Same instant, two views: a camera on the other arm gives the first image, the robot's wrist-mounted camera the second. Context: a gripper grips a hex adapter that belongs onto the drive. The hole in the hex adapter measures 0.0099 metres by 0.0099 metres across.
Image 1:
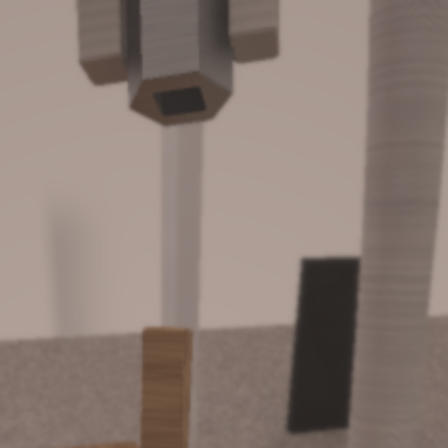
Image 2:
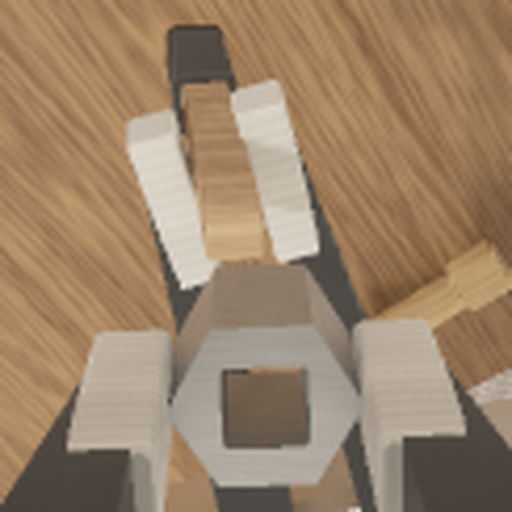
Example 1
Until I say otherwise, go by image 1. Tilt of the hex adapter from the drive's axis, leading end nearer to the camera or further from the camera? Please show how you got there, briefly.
Leading end at x=180, y=102
10 mm back along its center line: x=179, y=51
If it were straight, that would be at x=182, y=47
The difference has a component of 2.9 px further from the camera
At about 2.25 px/mm, that's 2.9 / 2.25 = 1.3 mm
Its tail end leans asin(1.3 / 10) = 7° that way, so its leading end points nearer to the camera
So: Nearer
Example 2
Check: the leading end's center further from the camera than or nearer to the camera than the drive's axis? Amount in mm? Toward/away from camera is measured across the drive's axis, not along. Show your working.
Image 1: leading end at x=180, y=102, drive at x=168, y=327
Image 2: leading end at x=262, y=337, drive at x=234, y=234
Let g be the gap along the axis, d the offset away from image 1's camera, and s the offset to the right in image 1
s ≈ 0.8 mm
In image 1 it looks 45.5 mm out along the axis: 1.0 g - 0.04 d = 45.5
In image 2 it looks 13.5 mm out along the axis: 0.39 g - 0.92 d - 0.05 s = 13.5
Solving: g = 45.7 mm, d = 4.6 mm
So: 4.6 mm further
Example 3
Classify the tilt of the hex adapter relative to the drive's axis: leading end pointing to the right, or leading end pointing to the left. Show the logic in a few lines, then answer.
Leading end at x=180, y=102
10 mm back along its center line: x=179, y=51
If it were straight, that would be at x=182, y=47
The difference has a component of 2.8 px to the left
At about 4.85 px/mm, that's 2.8 / 4.85 = 0.6 mm
Its tail end leans asin(0.6 / 10) = 3° that way, so its leading end points to the right
So: Right
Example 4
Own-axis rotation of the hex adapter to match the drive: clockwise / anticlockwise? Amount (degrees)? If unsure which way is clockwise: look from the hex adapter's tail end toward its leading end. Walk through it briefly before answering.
Across its leading end, its midline runs from x=131, y=109 to x=230, y=94
Matched to the drive, that would run from x=131, y=109 to x=230, y=94
So it's rolled about 0°
So: 0°
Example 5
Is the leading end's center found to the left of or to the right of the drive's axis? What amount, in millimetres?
0.8 mm right
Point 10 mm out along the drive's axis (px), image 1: x=170, y=279
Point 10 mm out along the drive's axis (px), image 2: x=240, y=259
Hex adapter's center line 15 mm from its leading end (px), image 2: x=264, y=382
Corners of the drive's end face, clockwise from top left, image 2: x=208, y=212, x=258, y=209, x=260, y=255, x=211, y=259
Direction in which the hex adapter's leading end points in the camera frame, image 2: [-0.02, -0.39, 0.92]
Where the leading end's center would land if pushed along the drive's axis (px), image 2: x=232, y=206
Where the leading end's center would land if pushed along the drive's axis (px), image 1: x=172, y=328
